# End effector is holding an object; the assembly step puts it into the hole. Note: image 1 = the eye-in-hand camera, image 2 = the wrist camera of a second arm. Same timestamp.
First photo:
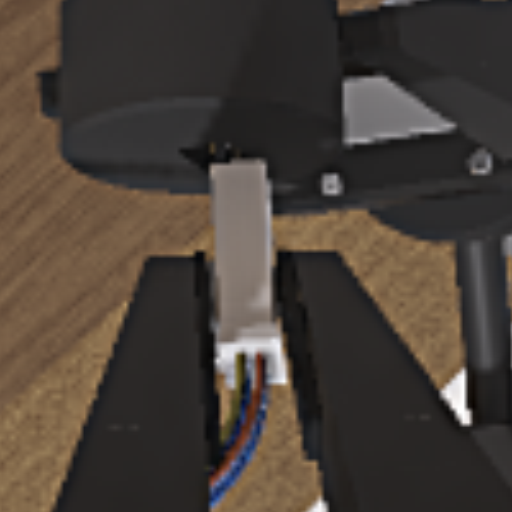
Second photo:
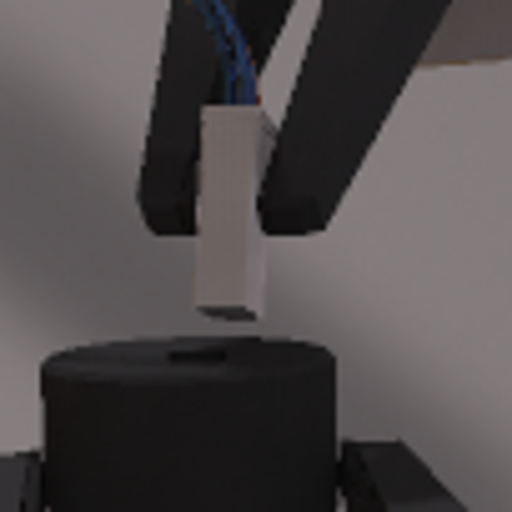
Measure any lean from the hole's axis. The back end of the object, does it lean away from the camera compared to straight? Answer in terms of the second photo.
Yes
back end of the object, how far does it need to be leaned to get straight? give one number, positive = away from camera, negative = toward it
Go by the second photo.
-13°
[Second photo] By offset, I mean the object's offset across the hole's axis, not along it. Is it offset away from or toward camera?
Away
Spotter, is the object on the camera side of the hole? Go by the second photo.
No
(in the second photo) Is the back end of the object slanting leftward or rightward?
It slants rightward.
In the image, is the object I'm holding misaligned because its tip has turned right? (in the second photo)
No
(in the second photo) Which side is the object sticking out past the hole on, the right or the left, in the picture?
right
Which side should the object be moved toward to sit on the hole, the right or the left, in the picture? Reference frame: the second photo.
left
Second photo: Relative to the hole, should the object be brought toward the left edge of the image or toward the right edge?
It should be brought toward the left edge.
